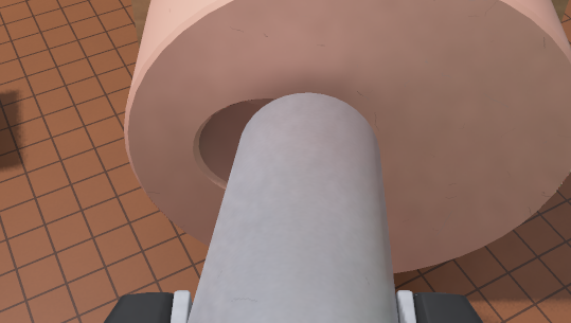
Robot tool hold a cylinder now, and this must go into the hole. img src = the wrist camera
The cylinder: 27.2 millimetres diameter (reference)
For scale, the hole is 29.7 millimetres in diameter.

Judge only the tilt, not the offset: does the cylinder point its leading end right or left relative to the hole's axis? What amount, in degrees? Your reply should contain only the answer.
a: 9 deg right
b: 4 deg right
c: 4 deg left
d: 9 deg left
b
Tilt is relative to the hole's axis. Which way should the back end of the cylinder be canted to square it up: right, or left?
It should be canted right.
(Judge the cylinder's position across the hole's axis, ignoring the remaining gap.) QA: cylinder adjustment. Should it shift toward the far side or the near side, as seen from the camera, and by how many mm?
Far side, 10 mm
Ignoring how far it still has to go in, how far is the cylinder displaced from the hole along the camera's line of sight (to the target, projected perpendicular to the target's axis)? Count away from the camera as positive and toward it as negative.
-10 mm
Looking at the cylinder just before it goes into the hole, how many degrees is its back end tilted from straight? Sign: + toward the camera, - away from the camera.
+22°
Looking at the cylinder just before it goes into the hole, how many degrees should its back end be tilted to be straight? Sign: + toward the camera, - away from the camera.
-22°
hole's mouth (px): (269, 152)
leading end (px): (308, 158)
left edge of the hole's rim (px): (198, 151)
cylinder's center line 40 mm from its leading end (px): (297, 290)
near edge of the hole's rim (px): (268, 102)
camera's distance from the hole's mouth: 15.7 cm
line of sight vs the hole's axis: 49 deg
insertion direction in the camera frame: [0.00, -0.68, 0.74]
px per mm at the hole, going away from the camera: 3.1
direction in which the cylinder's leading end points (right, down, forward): [0.06, -0.35, 0.94]
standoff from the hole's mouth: 10 mm
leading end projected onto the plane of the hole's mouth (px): (307, 120)
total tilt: 22 deg
